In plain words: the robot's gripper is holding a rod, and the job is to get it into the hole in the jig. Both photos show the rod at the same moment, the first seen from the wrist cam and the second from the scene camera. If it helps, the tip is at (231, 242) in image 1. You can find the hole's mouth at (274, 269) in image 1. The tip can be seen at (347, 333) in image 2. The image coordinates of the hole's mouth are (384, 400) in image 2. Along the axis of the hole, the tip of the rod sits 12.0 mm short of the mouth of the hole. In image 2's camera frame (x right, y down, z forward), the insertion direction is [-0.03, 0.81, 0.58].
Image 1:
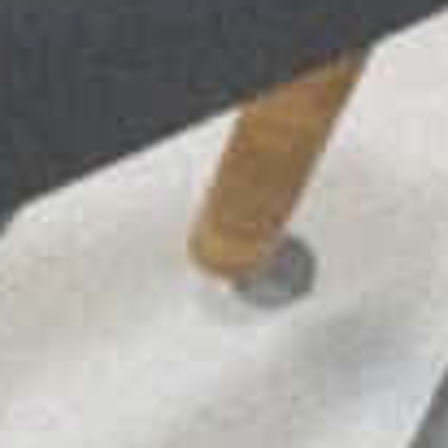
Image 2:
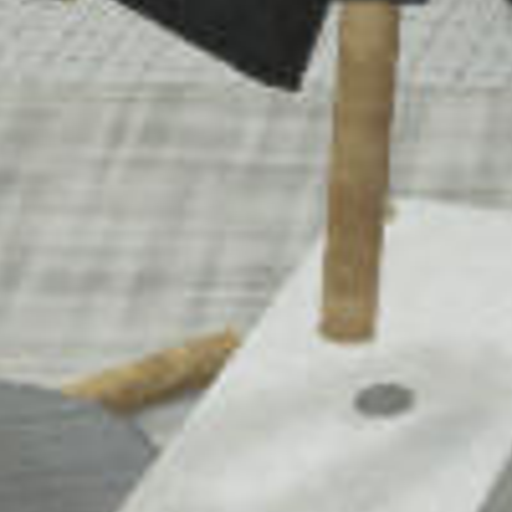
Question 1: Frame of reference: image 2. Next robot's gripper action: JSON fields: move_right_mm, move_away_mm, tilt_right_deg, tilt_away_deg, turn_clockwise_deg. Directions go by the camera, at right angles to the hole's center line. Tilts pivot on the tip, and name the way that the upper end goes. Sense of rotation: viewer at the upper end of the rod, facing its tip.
{"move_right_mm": 4.0, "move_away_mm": 2.1, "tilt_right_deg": -8, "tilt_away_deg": -7, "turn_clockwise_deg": 0}
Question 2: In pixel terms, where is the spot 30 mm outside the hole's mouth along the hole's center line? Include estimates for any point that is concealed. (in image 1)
(297, 135)
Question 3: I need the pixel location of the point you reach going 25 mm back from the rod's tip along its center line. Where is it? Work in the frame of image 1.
(301, 88)
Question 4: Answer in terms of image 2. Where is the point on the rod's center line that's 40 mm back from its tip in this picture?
(369, 34)
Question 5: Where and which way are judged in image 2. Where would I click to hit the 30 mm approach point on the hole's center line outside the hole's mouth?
(367, 199)
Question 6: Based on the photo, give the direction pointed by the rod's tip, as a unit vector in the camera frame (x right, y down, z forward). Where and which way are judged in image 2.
[-0.15, 0.88, 0.45]
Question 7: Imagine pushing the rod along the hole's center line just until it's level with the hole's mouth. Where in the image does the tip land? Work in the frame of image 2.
(354, 412)
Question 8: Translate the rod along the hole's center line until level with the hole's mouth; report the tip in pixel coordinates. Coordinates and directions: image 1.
(227, 289)
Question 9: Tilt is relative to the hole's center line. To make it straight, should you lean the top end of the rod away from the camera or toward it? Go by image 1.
toward
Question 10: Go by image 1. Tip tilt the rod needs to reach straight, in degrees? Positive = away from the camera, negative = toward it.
+7°
